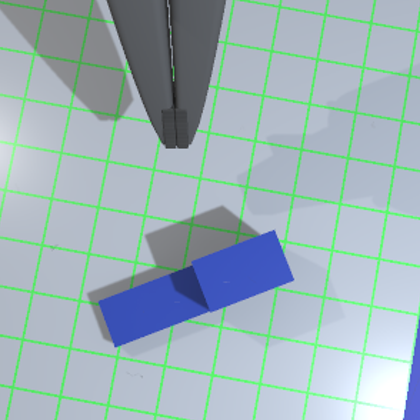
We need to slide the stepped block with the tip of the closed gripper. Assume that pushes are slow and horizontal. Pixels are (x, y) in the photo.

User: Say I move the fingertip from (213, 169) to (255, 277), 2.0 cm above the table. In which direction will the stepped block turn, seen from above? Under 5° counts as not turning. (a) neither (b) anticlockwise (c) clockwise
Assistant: c
